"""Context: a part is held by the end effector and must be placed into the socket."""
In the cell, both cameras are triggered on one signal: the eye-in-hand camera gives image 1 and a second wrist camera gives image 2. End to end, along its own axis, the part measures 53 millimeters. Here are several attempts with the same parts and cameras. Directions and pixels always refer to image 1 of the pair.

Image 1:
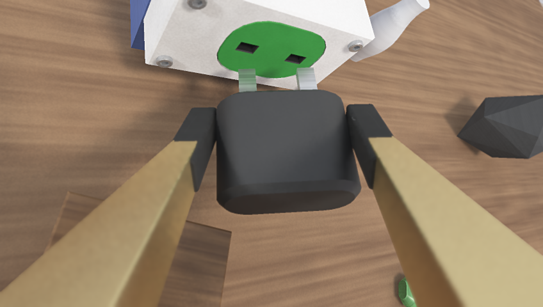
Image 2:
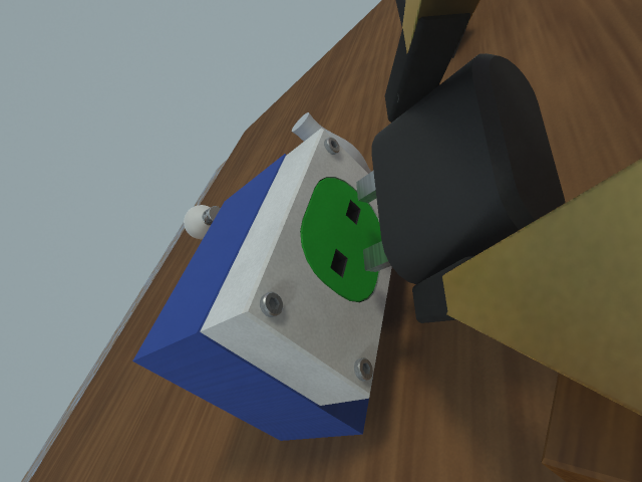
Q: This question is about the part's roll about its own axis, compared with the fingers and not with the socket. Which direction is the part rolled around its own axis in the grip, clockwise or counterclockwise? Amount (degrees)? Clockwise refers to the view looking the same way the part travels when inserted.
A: clockwise, 5°
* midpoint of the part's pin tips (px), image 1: [275, 70]
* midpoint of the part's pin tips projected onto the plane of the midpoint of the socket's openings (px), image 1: [272, 53]

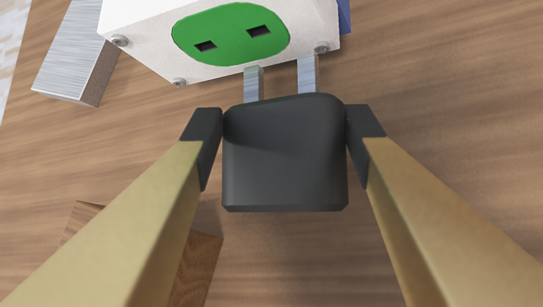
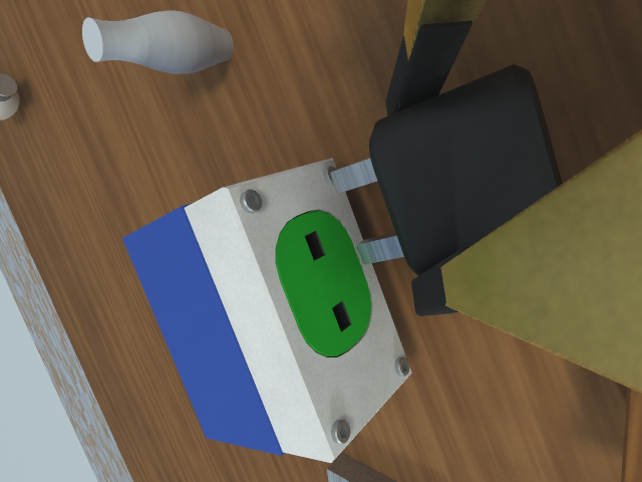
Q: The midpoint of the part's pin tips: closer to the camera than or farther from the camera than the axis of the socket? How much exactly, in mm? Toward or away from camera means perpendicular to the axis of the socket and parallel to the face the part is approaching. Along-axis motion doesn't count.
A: farther, 1 mm
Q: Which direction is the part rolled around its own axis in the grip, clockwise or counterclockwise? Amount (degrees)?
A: counterclockwise, 27°
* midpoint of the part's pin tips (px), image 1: [279, 61]
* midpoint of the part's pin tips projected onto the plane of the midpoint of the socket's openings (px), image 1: [279, 43]

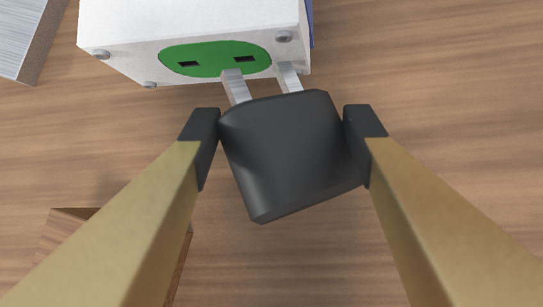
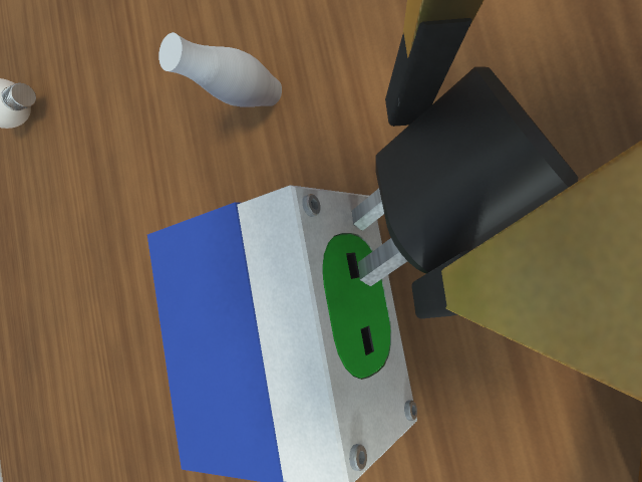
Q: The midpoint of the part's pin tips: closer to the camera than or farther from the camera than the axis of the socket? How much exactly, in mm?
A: closer, 6 mm
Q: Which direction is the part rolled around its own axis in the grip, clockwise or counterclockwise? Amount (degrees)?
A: clockwise, 27°
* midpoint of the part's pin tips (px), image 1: [256, 67]
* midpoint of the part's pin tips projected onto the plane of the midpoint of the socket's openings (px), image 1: [256, 55]

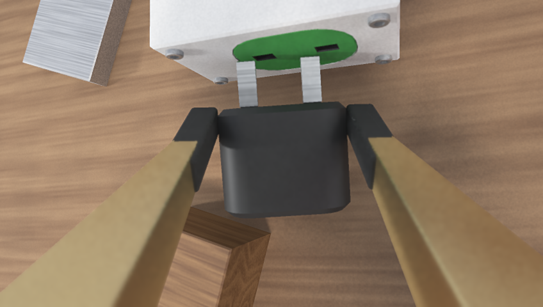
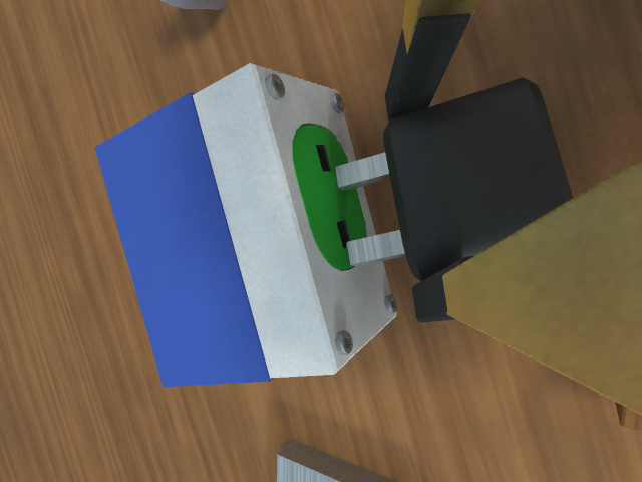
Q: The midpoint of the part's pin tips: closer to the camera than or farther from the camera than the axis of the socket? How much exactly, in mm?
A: farther, 1 mm
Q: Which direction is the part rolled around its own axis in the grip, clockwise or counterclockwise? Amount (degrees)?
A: 0°
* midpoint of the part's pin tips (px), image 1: [277, 58]
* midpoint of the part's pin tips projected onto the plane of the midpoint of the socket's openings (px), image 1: [277, 55]

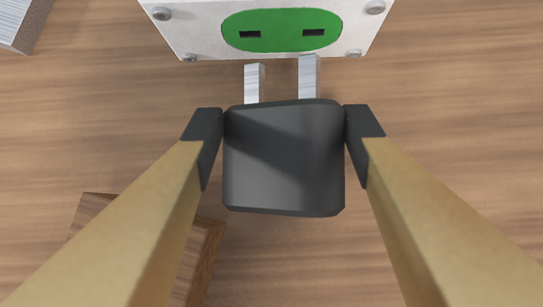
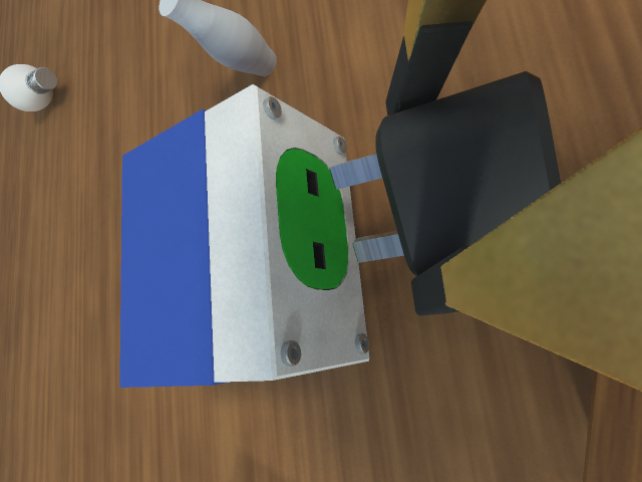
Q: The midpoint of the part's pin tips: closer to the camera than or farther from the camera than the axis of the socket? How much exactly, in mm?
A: farther, 3 mm
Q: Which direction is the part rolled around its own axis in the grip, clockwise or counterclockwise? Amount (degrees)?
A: counterclockwise, 28°
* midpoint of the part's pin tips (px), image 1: [280, 59]
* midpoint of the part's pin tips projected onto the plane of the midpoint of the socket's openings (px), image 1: [280, 37]
